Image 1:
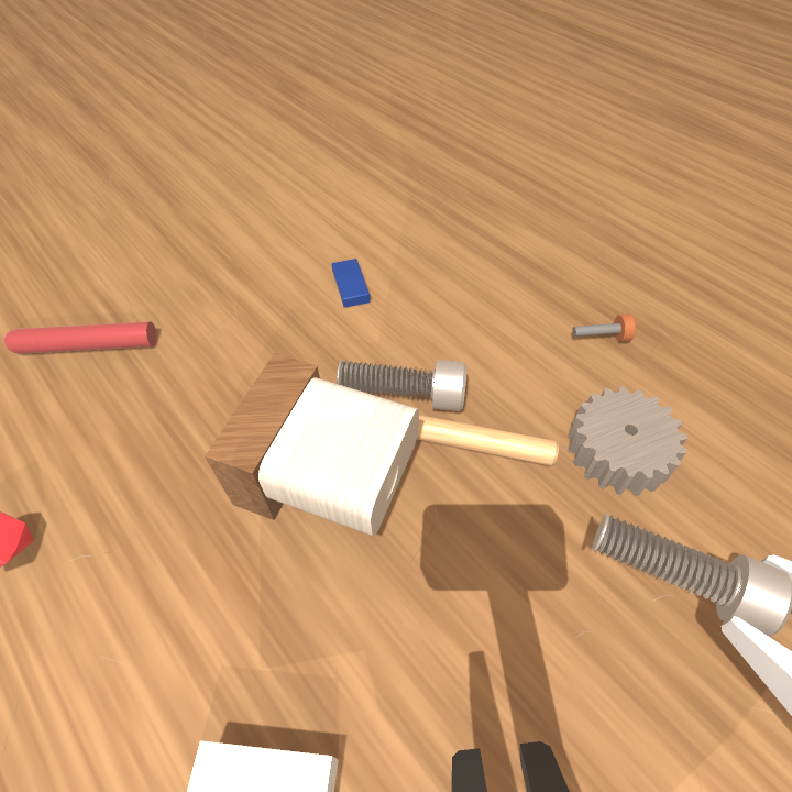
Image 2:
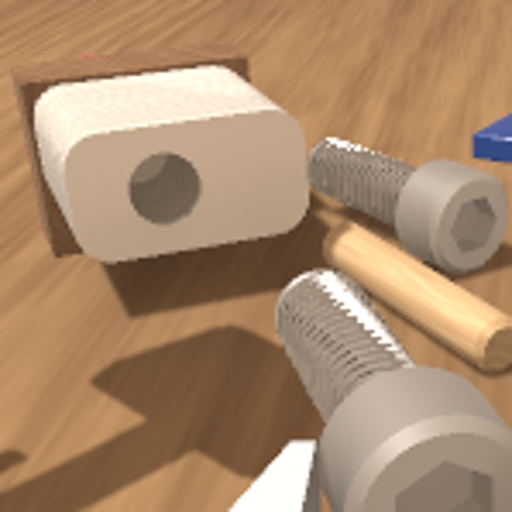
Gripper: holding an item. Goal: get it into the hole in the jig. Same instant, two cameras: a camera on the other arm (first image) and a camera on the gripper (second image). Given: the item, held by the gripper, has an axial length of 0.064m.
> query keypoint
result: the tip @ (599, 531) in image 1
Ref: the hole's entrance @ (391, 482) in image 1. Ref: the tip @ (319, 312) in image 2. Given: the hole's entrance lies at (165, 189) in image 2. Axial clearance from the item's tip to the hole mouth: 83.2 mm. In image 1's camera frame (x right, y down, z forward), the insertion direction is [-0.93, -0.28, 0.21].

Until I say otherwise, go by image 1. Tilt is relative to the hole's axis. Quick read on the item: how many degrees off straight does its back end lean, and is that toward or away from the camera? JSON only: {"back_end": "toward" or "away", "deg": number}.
{"back_end": "toward", "deg": 2.5}
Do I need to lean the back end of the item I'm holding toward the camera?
No.
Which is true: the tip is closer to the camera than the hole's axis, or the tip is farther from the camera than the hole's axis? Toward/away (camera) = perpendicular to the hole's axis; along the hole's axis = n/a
farther
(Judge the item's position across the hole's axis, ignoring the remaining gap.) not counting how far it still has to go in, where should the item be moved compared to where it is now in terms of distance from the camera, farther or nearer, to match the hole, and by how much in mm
nearer, 1.5 mm
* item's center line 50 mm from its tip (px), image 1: (736, 588)
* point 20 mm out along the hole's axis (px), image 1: (437, 498)
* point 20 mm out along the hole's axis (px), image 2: (186, 216)
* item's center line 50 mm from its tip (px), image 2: (410, 457)
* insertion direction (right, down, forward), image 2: [-0.37, -0.49, 0.79]
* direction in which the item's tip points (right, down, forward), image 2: [-0.29, -0.50, 0.82]
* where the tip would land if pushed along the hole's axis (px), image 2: (197, 175)
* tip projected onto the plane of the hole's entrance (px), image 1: (398, 465)
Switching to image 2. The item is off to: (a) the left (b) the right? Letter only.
b
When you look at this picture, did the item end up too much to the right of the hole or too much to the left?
right
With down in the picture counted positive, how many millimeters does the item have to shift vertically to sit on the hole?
2.4 mm
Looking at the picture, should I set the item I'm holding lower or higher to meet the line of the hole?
lower
